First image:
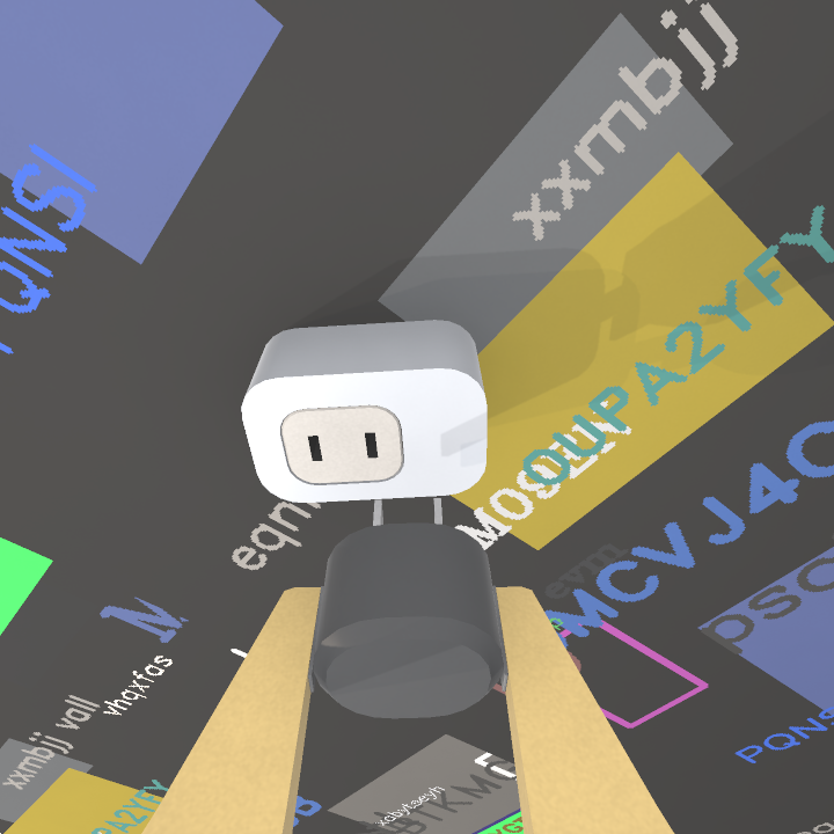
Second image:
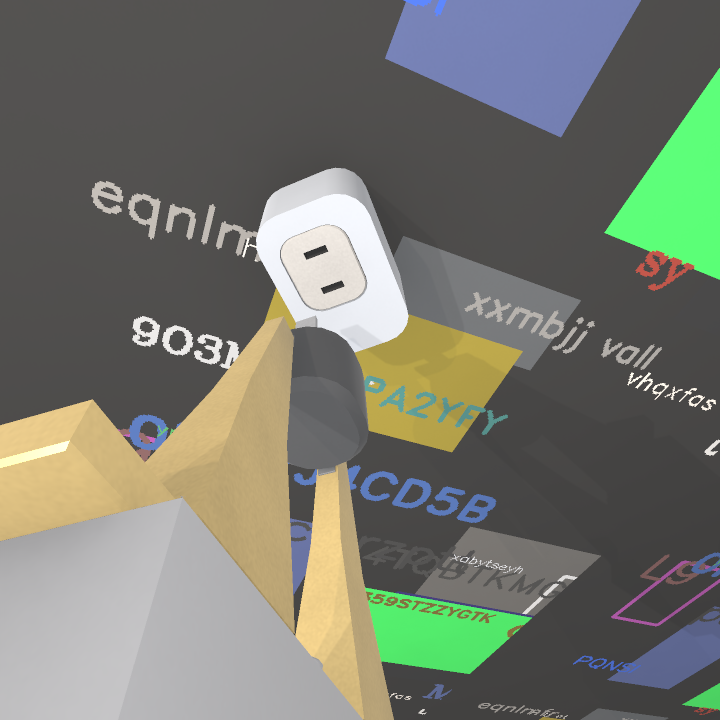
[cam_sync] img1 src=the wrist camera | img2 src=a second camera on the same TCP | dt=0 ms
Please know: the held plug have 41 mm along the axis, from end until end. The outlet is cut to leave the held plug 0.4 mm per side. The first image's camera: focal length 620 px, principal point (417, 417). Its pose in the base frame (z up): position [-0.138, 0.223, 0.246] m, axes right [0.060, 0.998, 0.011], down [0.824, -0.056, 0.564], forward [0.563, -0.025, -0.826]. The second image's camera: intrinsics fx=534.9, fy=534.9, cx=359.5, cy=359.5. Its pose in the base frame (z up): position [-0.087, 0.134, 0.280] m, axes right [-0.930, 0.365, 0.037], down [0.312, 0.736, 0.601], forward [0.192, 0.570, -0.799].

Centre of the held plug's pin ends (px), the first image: (408, 508)
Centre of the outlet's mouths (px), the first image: (343, 447)
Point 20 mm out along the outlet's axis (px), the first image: (334, 507)
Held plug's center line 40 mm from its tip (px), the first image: (408, 673)
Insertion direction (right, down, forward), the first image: [-0.01, -0.56, 0.83]
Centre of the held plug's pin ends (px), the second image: (315, 336)
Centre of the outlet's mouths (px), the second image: (324, 270)
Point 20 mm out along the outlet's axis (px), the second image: (323, 304)
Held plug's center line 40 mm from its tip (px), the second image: (312, 428)
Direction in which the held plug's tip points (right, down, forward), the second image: [-0.05, -0.60, 0.80]
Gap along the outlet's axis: 11.5 mm
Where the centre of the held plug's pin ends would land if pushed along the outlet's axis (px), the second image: (316, 316)
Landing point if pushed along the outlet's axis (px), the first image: (408, 474)
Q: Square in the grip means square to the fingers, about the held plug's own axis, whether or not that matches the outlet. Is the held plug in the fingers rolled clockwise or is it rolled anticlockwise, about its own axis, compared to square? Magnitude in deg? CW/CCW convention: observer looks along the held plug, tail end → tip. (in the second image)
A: Anticlockwise, 2°
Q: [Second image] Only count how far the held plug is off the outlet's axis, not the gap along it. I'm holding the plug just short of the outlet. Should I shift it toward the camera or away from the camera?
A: I should shift it toward the camera.
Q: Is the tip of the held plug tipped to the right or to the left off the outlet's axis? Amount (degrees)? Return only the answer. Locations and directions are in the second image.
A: Left, 1°
